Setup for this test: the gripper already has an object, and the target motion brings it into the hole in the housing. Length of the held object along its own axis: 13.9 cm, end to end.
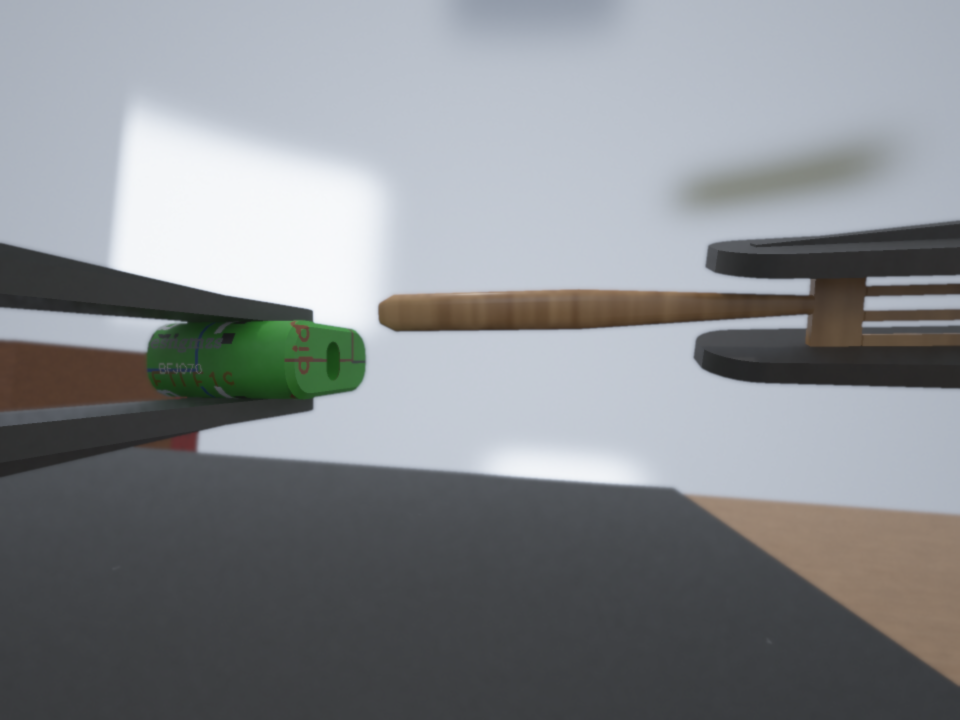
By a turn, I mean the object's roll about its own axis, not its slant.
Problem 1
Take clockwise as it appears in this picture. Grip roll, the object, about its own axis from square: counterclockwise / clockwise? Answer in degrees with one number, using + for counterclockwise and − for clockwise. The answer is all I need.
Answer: -14.3
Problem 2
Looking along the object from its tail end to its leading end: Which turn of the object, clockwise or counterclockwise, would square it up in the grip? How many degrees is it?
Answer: 14.3 degrees counterclockwise
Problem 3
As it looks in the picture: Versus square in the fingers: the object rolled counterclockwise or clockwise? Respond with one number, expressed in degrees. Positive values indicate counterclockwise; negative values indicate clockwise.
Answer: -14.3
